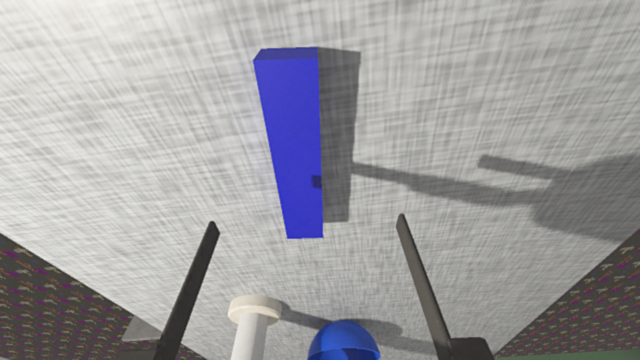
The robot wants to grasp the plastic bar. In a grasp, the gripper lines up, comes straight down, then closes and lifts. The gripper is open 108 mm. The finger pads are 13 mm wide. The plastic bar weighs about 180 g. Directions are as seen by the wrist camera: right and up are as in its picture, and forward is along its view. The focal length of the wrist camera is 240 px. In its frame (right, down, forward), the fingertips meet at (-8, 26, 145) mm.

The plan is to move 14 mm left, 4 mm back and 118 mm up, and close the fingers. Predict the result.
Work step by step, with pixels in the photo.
Open fingertips: (192, 28) and (375, 19)
Their height above the table: 15 mm
Way in: clear.
Between the pads: nothing. They close 9 mm to the side of it.
Answer: The fingers miss it, and close on air.
